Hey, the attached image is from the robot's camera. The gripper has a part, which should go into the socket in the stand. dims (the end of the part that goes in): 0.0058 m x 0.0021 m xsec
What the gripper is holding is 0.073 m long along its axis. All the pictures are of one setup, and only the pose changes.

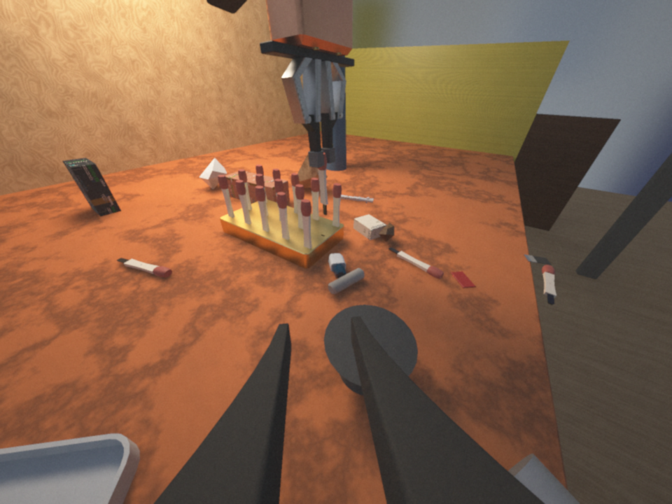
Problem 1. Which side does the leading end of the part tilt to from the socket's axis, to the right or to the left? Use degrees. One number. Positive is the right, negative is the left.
4
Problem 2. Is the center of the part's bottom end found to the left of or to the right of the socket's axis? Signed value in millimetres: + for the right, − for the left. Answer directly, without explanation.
2.7
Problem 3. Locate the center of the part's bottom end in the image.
(325, 214)
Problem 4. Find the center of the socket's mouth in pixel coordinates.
(322, 235)
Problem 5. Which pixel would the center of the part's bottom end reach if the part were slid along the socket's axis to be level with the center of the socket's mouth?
(324, 232)
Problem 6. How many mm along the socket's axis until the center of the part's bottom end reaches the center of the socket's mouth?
25.1 mm

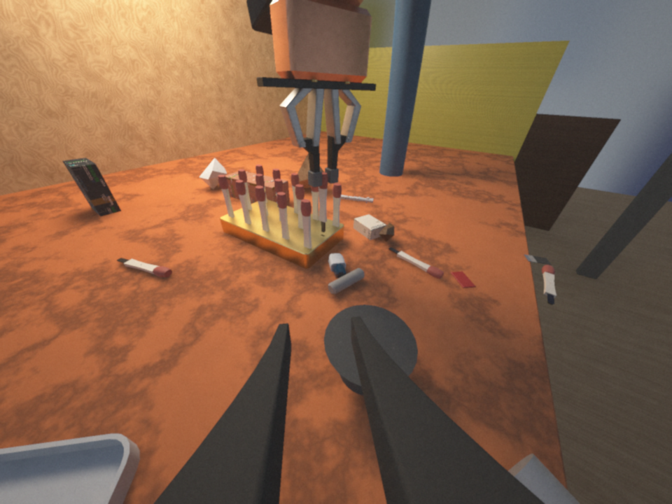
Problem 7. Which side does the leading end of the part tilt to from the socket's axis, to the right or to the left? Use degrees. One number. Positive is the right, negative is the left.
0
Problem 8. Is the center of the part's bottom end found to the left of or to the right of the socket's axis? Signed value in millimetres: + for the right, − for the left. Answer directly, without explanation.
0.1
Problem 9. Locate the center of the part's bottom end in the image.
(322, 231)
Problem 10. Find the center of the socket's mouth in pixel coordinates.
(322, 235)
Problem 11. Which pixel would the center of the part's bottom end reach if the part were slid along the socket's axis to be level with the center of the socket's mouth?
(322, 235)
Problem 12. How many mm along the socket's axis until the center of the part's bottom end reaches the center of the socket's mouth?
5.2 mm

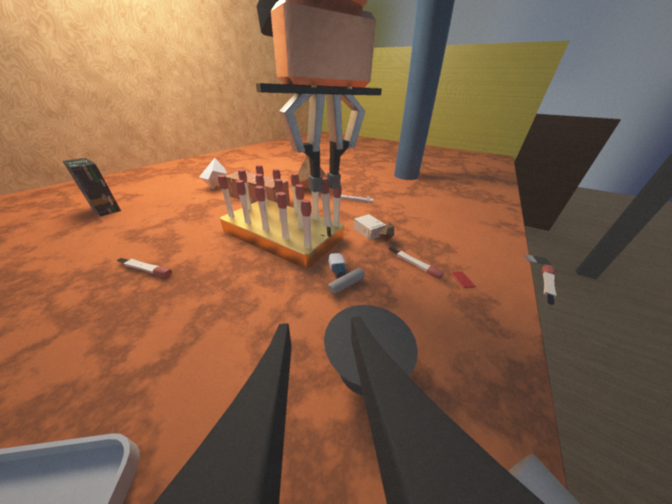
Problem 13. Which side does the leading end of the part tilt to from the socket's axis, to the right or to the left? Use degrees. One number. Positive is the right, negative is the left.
6
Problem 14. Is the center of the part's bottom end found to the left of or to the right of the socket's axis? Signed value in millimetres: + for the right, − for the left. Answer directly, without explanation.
8.0
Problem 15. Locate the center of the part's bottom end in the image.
(329, 236)
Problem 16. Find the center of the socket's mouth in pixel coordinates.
(322, 235)
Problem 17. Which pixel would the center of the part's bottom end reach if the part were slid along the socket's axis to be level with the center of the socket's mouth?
(329, 237)
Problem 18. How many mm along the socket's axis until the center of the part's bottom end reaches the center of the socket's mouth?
1.8 mm

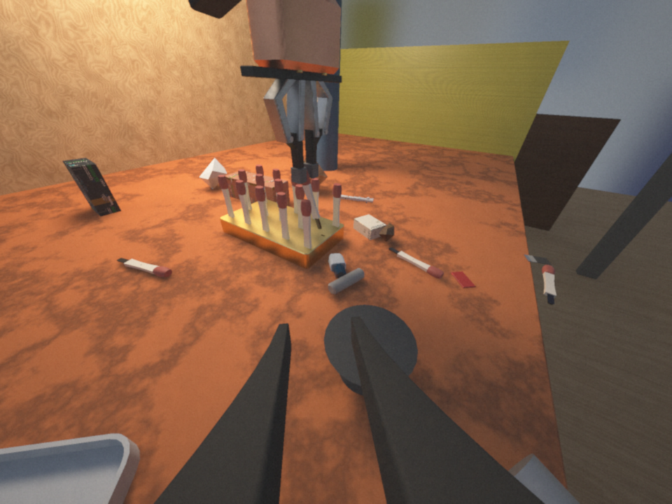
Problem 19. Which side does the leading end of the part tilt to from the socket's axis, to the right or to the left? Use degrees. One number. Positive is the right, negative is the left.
15
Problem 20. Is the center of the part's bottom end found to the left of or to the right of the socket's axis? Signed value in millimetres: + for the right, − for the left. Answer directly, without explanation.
-3.8
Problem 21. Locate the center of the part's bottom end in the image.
(319, 228)
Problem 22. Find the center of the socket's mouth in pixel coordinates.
(322, 235)
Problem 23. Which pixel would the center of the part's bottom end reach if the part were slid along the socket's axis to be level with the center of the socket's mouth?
(319, 237)
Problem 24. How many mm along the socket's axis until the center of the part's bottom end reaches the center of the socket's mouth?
12.4 mm

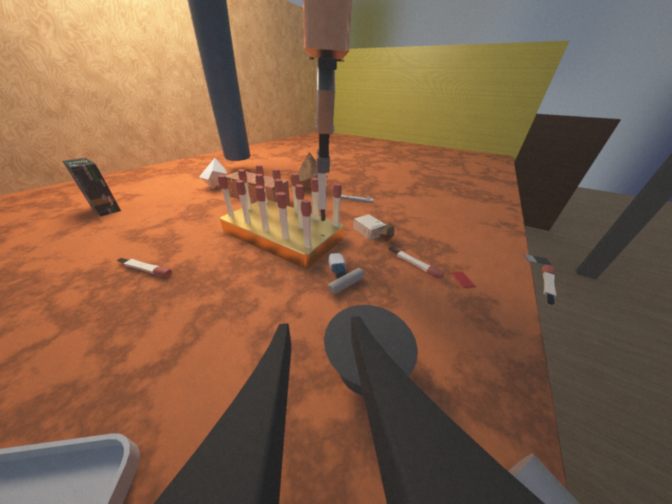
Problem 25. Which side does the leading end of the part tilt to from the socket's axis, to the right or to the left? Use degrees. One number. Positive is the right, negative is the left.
1
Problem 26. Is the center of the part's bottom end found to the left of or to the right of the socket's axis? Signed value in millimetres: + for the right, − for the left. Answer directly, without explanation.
0.1
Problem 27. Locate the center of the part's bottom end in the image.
(322, 220)
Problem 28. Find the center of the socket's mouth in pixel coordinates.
(322, 235)
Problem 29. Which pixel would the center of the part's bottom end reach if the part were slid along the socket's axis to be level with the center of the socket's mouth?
(322, 235)
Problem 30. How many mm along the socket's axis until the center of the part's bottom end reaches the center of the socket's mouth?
20.8 mm

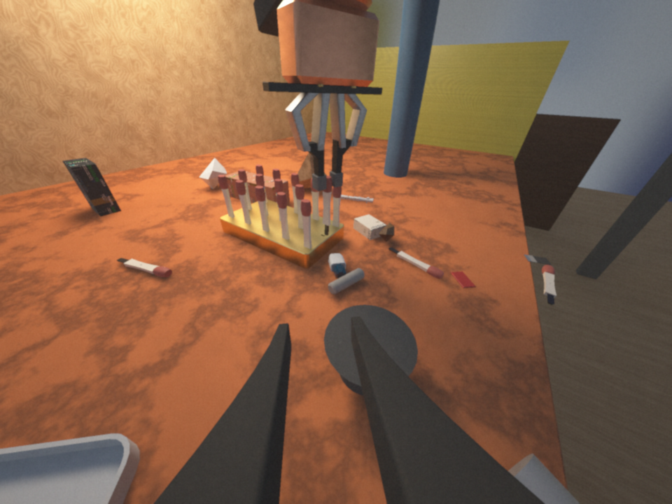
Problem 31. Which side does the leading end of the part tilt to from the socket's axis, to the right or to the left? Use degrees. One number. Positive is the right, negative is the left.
0
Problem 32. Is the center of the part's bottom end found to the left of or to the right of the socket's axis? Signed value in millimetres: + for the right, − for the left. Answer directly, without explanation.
4.4
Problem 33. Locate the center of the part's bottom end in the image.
(326, 235)
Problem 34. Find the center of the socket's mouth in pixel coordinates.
(322, 235)
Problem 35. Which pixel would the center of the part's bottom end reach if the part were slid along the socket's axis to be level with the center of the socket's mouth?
(326, 236)
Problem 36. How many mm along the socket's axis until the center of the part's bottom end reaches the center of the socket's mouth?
2.4 mm
